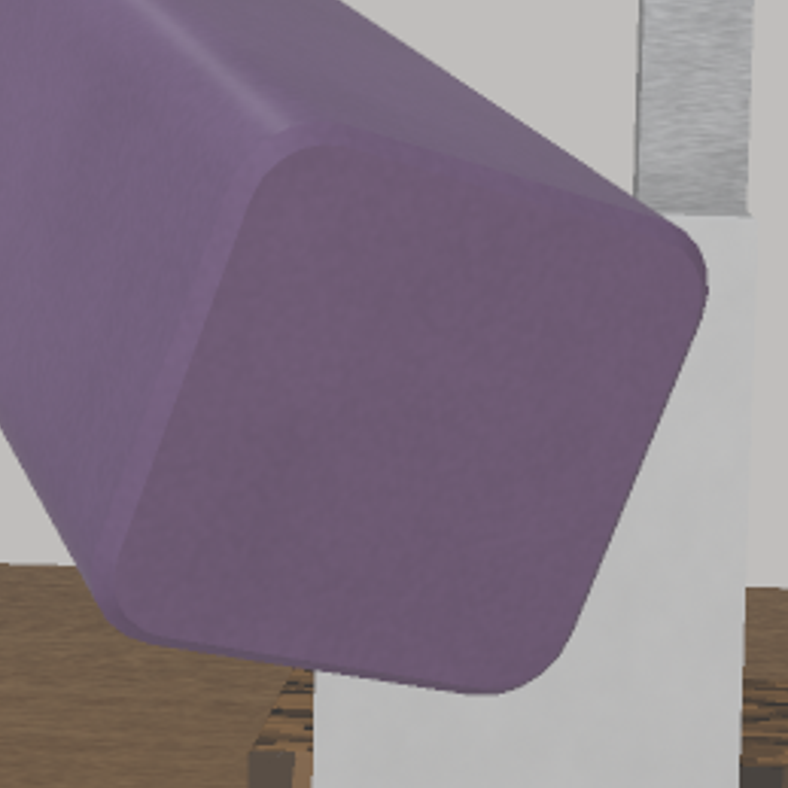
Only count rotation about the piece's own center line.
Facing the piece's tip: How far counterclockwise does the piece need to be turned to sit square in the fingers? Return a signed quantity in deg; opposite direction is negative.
23
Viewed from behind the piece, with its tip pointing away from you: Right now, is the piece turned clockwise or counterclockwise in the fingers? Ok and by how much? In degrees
Counterclockwise, 23 degrees
